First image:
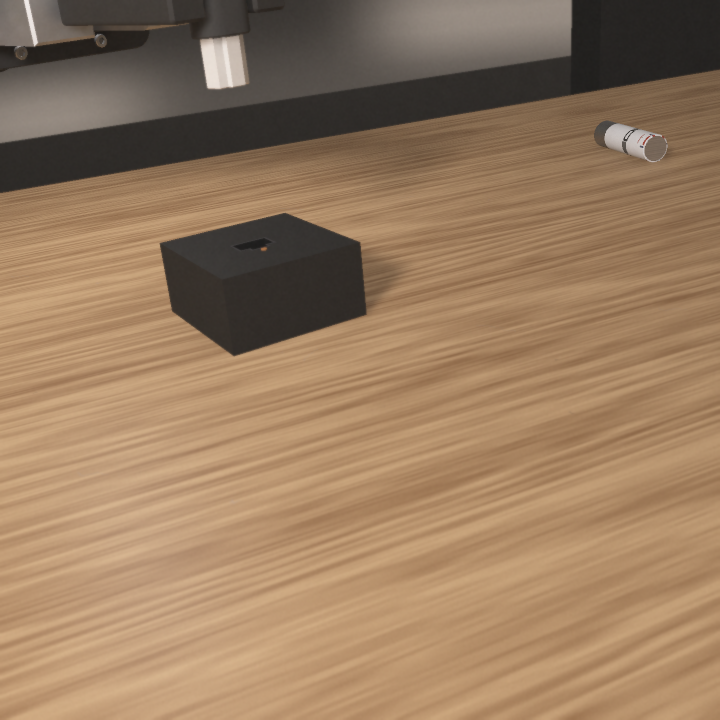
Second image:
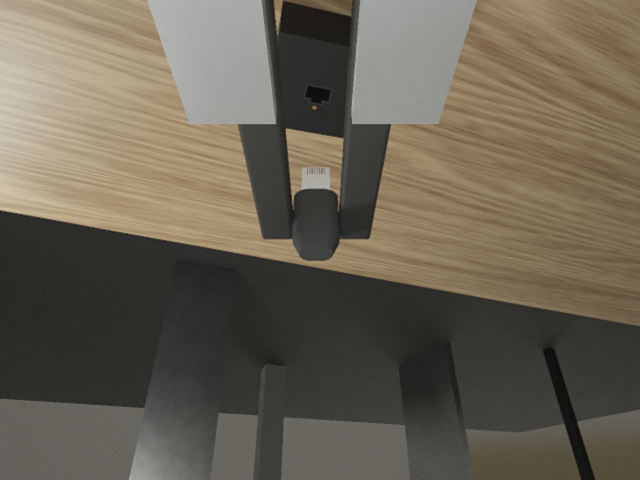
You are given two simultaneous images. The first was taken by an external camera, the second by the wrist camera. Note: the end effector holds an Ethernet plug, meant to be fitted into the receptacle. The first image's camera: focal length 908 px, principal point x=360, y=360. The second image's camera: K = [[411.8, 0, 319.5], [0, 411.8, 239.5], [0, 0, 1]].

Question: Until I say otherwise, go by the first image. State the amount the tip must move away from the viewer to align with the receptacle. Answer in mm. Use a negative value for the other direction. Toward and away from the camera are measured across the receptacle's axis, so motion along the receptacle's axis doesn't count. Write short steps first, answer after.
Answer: The first image: tip at x=228, y=86, receptacle at x=252, y=244
The second image: tip at x=315, y=172, receptacle at x=318, y=93
Let g be the gap along the axis, d the offset away from the first image's camera, and s the offset to the right in the first image
s ≈ -0.7 mm
In the first image it looks 50.0 mm out along the axis: 0.96 g + 0.28 d = 50.0
In the second image it looks 32.0 mm out along the axis: 0.61 g - 0.64 d + 0.47 s = 32.0
Solving: g = 52.3 mm, d = -0.7 mm
Answer: 0.7
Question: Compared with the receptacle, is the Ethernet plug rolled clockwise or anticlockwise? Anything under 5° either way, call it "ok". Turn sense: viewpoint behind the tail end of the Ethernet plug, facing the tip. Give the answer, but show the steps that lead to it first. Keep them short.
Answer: Across its tip, its midline runs from x=213, y=89 to x=243, y=83
Matched to the receptacle, that would run from x=211, y=88 to x=245, y=83
So it's rolled about 13° anticlockwise
Answer: Anticlockwise
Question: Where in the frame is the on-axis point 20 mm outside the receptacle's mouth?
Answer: x=244, y=186
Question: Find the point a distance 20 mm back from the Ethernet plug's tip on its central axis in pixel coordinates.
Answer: x=218, y=18
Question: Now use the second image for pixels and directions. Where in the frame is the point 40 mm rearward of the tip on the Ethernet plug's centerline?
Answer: x=316, y=250
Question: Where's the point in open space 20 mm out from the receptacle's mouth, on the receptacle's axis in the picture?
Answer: x=318, y=121
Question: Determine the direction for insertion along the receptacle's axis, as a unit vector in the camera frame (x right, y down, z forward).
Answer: [0.00, -0.84, 0.54]
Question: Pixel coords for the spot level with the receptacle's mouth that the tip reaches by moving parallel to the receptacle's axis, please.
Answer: x=316, y=93
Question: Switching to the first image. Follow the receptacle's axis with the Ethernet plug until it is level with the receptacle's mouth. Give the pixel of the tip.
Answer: x=250, y=245
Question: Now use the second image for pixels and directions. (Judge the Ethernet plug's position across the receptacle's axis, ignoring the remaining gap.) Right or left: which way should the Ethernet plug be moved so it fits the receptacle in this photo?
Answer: right
